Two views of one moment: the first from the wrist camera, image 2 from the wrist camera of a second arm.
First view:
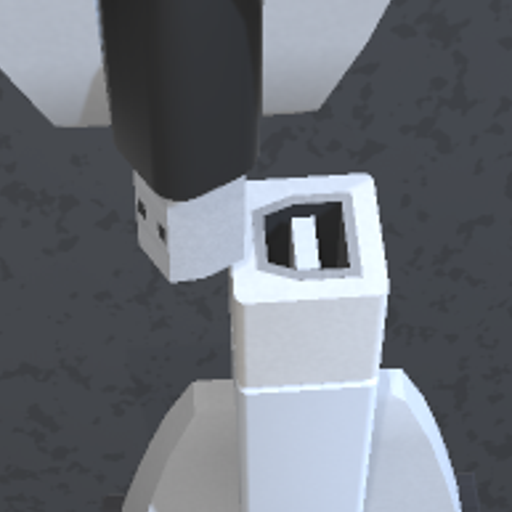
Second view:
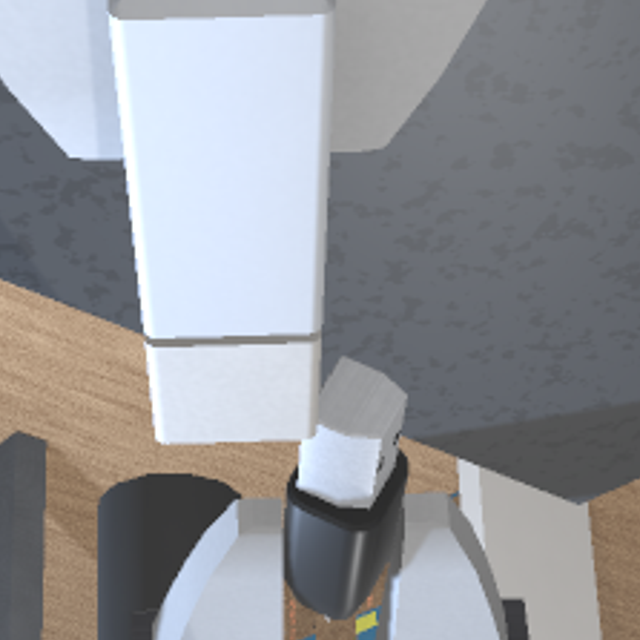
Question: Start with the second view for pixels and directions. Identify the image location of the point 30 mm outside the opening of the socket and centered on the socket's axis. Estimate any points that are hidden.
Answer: (240, 551)
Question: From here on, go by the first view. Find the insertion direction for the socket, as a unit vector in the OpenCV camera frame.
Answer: [0.03, 0.46, 0.89]
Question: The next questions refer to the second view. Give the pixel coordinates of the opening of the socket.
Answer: (234, 374)
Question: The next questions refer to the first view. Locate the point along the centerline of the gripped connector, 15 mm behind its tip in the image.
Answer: (184, 123)
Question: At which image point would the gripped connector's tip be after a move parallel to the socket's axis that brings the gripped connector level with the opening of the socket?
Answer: (188, 261)
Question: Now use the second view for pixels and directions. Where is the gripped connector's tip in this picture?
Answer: (358, 399)
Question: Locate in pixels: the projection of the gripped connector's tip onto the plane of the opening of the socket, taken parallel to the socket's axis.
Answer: (359, 388)
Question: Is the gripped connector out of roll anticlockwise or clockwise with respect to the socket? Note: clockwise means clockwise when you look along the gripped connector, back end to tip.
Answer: Anticlockwise
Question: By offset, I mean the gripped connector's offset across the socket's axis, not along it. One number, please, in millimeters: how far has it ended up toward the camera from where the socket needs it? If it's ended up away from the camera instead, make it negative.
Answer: +1.3 mm
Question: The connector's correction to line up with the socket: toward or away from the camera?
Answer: Away
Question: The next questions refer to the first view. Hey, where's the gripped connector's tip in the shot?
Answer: (188, 249)
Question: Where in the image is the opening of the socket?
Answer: (305, 236)
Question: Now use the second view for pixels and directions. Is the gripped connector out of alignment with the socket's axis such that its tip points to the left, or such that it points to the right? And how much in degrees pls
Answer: Right, 2 deg
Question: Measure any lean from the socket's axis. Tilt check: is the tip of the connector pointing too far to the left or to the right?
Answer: right
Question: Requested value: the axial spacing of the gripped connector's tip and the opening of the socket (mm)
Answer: 1.7 mm
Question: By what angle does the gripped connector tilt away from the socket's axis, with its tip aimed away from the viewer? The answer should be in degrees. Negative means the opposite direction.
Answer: -1
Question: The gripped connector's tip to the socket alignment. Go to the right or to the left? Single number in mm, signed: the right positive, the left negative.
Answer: -11.3
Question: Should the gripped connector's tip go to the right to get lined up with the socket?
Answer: No
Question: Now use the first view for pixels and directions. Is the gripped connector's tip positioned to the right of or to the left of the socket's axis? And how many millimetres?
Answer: Left, 11.1 mm
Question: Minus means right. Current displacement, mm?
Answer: 11.1 mm
